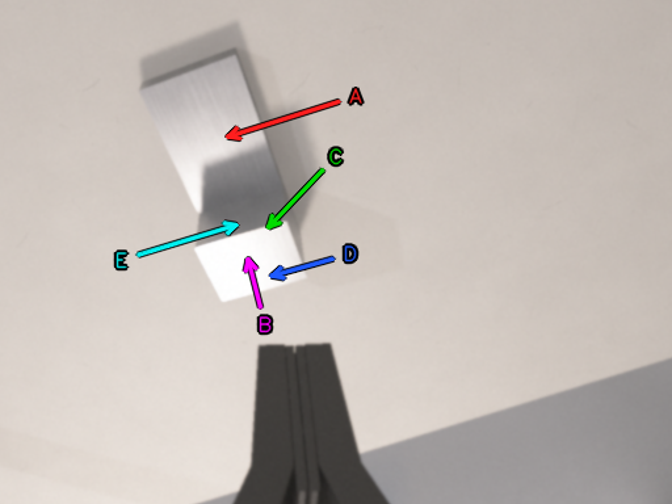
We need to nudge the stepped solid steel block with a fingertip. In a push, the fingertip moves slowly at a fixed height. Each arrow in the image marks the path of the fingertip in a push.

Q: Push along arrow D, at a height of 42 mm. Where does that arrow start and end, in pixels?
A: From (332, 258) to (272, 275)

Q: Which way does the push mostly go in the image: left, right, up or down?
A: left

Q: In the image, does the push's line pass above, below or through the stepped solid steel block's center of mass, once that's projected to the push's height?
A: Below it

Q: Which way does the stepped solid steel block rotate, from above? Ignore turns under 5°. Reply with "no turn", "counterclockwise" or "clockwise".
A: clockwise
